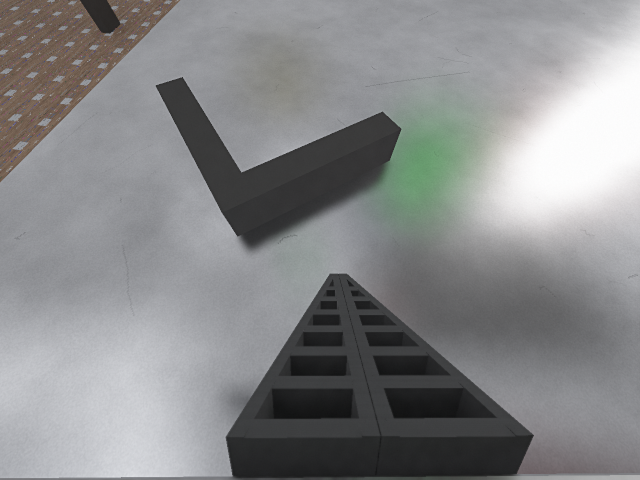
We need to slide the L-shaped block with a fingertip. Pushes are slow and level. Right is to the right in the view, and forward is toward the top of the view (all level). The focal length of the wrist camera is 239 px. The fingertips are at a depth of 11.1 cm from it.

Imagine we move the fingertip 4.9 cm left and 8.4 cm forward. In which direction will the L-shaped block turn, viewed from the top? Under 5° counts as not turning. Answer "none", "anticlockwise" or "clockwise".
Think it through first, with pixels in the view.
The push goes from (338, 282) to (253, 149).
In the view, it goes mostly up.
The center of mass is at (260, 157). Projected to the push's height, it's at (262, 164).
The push's line passes through the center of mass.
Pushing up, through the center of mass, slides it with almost no turn.
Answer: none
